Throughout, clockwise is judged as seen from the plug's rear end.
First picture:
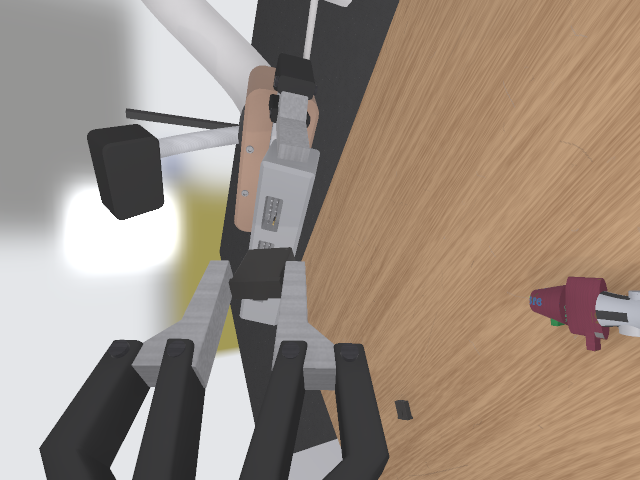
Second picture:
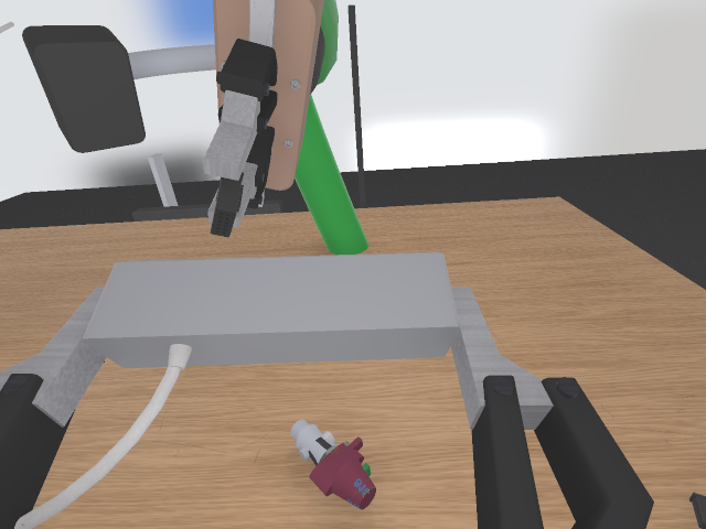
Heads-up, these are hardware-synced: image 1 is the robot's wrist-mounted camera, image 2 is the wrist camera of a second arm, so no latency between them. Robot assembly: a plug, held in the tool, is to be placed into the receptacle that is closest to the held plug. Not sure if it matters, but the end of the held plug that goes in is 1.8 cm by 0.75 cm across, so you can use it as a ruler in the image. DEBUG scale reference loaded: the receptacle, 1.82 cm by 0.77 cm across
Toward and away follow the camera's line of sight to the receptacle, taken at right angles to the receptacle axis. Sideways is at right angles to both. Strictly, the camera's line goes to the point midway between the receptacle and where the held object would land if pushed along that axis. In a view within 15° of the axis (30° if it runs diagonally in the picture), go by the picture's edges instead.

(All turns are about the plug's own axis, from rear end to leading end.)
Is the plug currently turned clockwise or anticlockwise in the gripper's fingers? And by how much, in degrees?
11 degrees anticlockwise

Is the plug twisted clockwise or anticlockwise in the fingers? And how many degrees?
11 degrees anticlockwise
